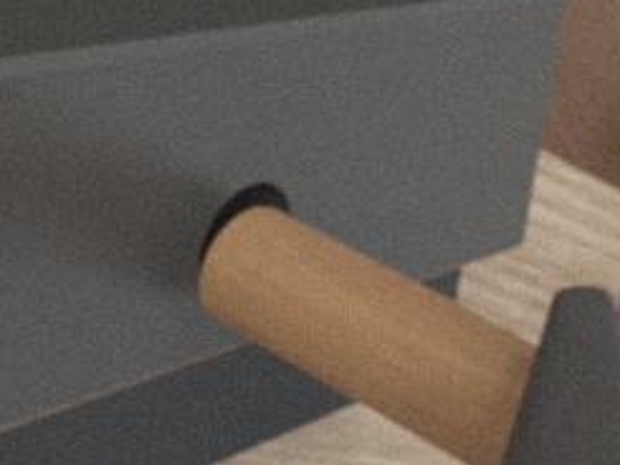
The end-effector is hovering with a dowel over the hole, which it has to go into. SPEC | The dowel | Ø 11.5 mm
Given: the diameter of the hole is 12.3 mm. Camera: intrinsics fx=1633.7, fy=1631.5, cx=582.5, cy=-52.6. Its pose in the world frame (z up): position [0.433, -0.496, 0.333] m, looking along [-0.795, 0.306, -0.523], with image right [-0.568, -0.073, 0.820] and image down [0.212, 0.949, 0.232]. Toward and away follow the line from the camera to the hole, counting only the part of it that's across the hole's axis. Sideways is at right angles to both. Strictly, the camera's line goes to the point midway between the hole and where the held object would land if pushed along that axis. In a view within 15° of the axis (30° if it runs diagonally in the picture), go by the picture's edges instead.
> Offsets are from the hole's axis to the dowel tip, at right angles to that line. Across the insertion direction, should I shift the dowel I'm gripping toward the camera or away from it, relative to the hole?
I should shift it away from the camera.
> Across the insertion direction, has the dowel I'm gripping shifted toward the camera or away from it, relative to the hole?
It has shifted toward the camera.
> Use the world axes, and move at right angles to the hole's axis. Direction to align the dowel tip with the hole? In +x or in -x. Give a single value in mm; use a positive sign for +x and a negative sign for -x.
-3.7
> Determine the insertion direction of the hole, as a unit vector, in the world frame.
[0.00, 0.00, -1.00]
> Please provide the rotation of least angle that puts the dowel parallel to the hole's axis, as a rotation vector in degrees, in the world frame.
[2, -2, 0]
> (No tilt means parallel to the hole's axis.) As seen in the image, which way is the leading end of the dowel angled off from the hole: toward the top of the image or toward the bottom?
top
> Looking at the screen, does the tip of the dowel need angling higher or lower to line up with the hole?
Lower
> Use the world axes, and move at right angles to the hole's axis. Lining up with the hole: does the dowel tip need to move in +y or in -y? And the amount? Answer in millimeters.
+y, 0.6 mm
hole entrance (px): (246, 242)
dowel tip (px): (246, 263)
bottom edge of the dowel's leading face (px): (216, 318)
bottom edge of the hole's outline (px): (217, 300)
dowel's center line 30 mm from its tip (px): (488, 397)
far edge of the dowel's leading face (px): (279, 278)
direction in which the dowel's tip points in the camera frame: [-0.80, -0.28, 0.53]
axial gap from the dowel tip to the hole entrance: 3.7 mm
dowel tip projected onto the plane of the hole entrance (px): (218, 250)
